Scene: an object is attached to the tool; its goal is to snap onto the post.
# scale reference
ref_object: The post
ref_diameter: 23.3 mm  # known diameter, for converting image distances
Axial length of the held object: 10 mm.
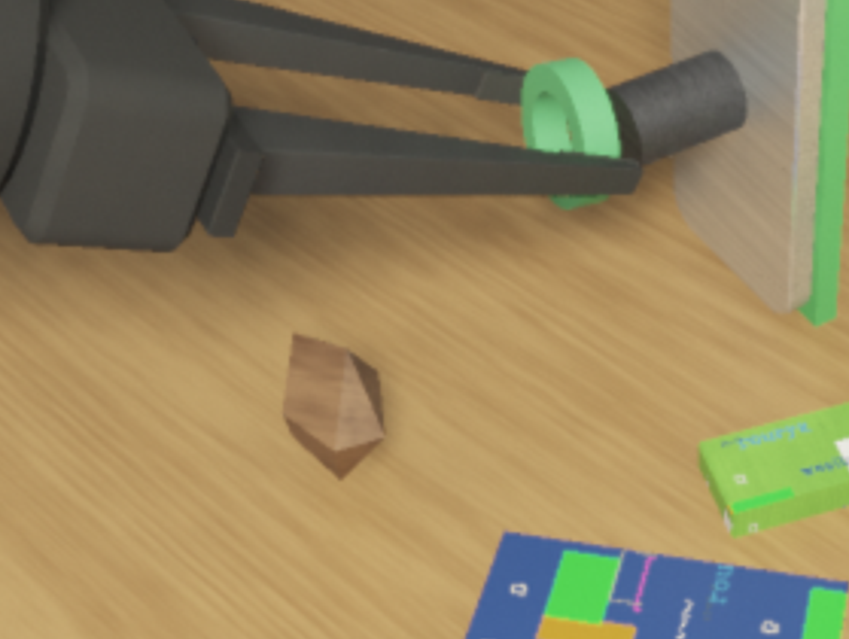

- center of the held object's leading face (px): (585, 130)
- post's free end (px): (619, 129)
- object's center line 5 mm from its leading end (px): (568, 133)
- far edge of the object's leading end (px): (558, 140)
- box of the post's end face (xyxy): [597, 88, 641, 169]
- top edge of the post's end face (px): (604, 88)
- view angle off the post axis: 67°
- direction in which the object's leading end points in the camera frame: [0.85, -0.22, 0.47]
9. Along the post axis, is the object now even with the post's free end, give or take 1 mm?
no
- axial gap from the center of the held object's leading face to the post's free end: 10 mm
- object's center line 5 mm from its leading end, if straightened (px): (569, 136)
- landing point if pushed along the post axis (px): (619, 117)
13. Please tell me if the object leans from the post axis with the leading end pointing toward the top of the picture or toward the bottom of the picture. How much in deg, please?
down, 8°
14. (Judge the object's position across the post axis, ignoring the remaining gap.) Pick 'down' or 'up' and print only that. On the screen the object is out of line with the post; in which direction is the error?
up
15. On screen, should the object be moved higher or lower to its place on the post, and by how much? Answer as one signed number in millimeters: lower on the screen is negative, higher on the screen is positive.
-3 mm
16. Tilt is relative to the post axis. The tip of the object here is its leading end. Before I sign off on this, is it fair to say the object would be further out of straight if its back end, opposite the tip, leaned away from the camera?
No
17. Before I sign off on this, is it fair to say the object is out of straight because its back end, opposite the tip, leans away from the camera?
No
